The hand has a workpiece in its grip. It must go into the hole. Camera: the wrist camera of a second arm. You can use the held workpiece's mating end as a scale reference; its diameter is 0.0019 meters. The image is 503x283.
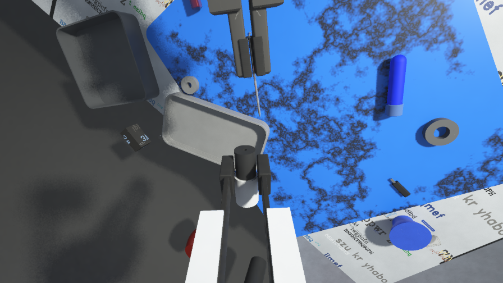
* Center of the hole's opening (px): (244, 149)
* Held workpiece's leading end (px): (259, 116)
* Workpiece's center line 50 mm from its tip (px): (251, 54)
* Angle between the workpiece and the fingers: 3°
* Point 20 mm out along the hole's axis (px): (243, 124)
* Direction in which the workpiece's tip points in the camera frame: [0.14, 0.89, 0.43]
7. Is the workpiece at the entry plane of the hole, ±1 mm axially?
No
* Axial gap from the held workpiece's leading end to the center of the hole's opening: 16 mm
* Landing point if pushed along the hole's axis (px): (260, 134)
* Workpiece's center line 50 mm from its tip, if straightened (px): (258, 53)
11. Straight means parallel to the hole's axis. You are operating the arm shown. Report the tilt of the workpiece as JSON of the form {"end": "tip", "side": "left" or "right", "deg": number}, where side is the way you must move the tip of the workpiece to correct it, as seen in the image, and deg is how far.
{"end": "tip", "side": "left", "deg": 6}
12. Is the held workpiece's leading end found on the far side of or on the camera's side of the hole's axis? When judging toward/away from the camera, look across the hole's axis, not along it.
Far side
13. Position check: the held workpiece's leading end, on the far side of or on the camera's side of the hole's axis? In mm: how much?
Far side, 29 mm
